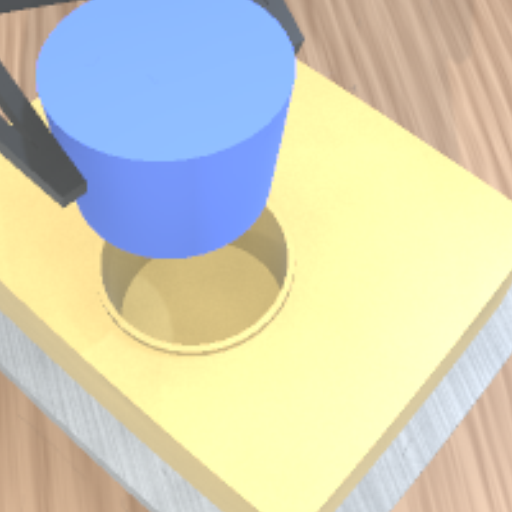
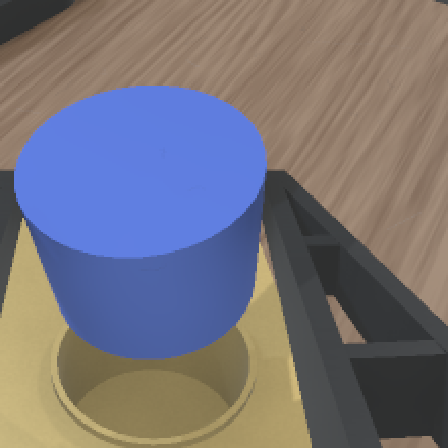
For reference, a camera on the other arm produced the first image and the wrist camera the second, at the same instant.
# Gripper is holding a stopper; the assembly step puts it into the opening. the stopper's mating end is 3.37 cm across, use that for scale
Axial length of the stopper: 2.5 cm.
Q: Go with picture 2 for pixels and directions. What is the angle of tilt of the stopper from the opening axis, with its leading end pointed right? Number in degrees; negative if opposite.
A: 6
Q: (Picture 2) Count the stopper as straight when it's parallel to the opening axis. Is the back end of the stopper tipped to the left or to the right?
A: left
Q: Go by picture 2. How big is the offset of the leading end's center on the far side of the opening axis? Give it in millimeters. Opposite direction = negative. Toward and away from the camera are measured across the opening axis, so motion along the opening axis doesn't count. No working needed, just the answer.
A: -2.8
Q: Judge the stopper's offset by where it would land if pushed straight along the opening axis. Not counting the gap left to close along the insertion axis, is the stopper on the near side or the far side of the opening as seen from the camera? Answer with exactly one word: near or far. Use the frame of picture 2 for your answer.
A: near
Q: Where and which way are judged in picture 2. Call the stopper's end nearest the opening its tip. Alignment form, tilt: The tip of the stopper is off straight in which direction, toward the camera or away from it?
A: The tip is off straight by 3° away from the camera.
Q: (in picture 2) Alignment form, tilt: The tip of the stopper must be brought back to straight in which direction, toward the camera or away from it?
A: The tip must be brought back 3° toward the camera.
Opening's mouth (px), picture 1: (193, 257)
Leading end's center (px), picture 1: (171, 175)
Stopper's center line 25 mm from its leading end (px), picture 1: (165, 61)
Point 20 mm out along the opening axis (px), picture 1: (184, 199)
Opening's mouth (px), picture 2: (153, 359)
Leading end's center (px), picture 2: (155, 279)
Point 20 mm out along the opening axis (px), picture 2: (154, 283)
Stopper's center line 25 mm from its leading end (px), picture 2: (139, 163)
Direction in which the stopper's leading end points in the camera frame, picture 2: [0.10, 0.78, 0.62]
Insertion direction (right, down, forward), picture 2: [0.00, 0.81, 0.59]
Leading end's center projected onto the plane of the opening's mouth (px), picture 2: (153, 371)
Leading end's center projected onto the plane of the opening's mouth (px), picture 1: (184, 247)
